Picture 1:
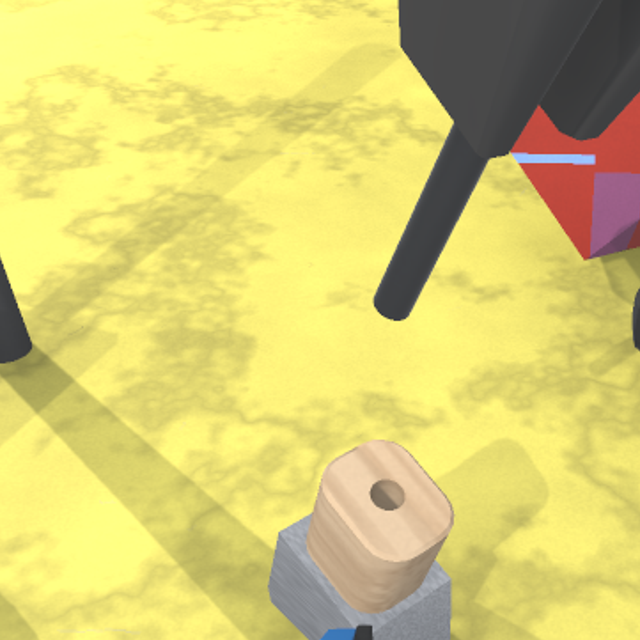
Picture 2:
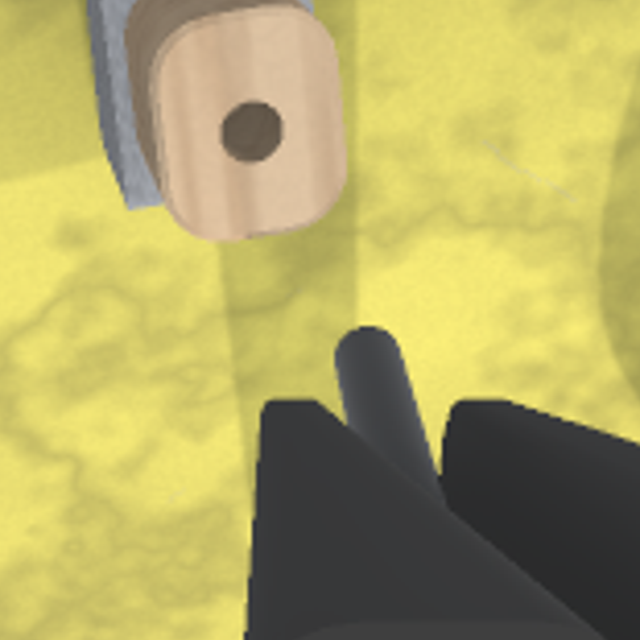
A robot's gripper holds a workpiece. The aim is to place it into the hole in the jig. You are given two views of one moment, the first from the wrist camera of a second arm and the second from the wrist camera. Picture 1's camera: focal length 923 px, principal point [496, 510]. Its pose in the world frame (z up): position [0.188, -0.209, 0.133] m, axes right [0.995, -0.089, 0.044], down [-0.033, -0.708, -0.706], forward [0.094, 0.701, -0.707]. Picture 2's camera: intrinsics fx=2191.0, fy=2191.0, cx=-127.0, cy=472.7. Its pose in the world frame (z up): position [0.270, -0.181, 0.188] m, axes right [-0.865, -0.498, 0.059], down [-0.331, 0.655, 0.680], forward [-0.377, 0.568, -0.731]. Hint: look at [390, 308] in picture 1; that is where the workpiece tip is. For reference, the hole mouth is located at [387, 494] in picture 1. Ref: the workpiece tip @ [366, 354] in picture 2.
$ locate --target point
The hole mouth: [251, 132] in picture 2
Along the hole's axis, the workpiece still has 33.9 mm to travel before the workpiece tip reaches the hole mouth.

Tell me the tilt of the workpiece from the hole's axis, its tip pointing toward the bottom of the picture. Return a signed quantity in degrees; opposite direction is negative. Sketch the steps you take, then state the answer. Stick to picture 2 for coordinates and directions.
Tip at [366, 354]
20 mm back along its center line: [391, 454]
If it were straight, that would be at [435, 464]
The difference has a component of 9.5 px toward the top of the picture
At about 15.4 px/mm, that's 9.5 / 15.4 = 0.6 mm
Its back end leans asin(0.6 / 20) = 2° that way, so its tip points toward the bottom of the picture
So: +2

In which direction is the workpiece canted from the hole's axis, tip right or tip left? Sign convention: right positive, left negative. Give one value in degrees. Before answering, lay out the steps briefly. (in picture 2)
Tip at [366, 354]
20 mm back along its center line: [391, 454]
If it were straight, that would be at [435, 464]
The difference has a component of 44.2 px left
At about 16.54 px/mm, that's 44.2 / 16.54 = 2.7 mm
Its back end leans asin(2.7 / 20) = 8° that way, so its tip points right
So: +8

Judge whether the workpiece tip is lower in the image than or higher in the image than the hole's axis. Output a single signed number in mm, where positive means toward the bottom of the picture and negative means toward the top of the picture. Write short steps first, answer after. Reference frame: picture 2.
Tip at [366, 354], hole at [251, 132]
Gap along the axis ≈ 33.9 mm
Pushed straight in, it lands at [282, 219]
Its miss has a component of 87.1 px toward the bottom of the picture
Scale that way ≈ 11.84 px/mm
Offset = 87.1 / 11.84 = 7.4 mm
So: +7.4

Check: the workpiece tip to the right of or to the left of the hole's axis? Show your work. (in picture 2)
Tip at [366, 354], hole at [251, 132]
Gap along the axis ≈ 33.9 mm
Pushed straight in, it lands at [282, 219]
Its miss has a component of 36.4 px right
Scale that way ≈ 12.11 px/mm
Offset = 36.4 / 12.11 = 3.0 mm
So: right
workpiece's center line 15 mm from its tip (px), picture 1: [436, 213]
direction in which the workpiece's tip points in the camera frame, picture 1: [-0.41, 0.49, 0.77]
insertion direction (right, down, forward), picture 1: [-0.29, 0.47, 0.83]
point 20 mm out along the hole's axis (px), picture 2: [295, 197]
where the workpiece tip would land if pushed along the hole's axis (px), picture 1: [345, 461]

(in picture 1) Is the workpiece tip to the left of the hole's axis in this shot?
yes
